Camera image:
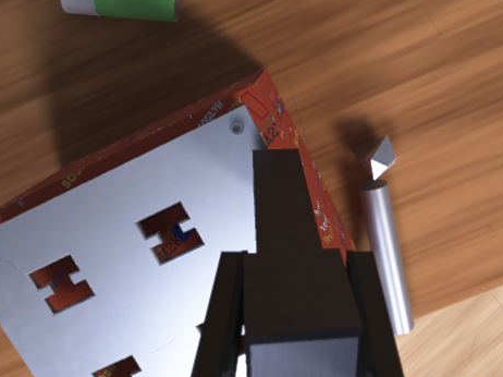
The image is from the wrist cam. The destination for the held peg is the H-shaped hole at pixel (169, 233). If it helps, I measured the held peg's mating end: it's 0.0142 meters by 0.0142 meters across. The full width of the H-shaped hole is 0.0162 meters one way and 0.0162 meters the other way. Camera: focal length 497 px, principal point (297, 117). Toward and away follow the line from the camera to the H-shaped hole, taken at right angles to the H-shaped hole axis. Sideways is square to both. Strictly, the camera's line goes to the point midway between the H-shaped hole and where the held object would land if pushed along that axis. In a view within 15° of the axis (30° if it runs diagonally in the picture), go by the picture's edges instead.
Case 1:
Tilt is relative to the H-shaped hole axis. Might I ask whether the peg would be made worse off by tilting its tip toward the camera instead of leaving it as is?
Yes
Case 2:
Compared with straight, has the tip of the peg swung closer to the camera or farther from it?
closer
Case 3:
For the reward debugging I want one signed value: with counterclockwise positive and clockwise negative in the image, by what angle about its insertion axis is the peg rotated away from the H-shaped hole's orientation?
-26°
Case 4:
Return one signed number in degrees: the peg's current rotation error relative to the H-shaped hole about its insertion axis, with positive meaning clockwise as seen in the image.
26
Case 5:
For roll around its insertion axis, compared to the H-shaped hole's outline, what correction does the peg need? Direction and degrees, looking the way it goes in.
Counterclockwise 26°
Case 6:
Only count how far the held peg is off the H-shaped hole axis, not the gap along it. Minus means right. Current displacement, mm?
-23.1 mm
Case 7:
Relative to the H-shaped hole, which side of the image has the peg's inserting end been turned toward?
Left
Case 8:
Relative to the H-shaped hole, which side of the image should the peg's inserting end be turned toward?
Right
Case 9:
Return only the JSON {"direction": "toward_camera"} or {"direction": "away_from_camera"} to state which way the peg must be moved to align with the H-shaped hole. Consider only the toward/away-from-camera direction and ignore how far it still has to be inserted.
{"direction": "away_from_camera"}
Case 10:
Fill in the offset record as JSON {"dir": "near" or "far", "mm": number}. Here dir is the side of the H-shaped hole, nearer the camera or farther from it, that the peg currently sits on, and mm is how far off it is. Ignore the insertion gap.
{"dir": "near", "mm": 34.4}
